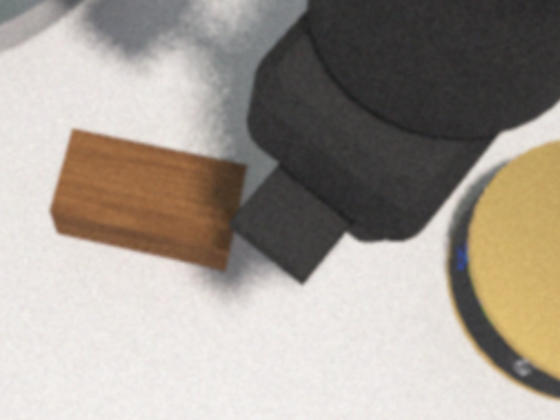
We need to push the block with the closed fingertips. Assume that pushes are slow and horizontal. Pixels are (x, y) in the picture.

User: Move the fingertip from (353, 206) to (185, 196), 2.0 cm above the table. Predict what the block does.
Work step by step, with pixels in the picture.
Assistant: In the picture, it goes mostly left.
The center of mass is at (149, 200). Projected to the push's height, it's at (149, 195).
The push's line passes through the center of mass.
Pushing left, through the center of mass, slides it with almost no turn.
Answer: It slides along with almost no turn.
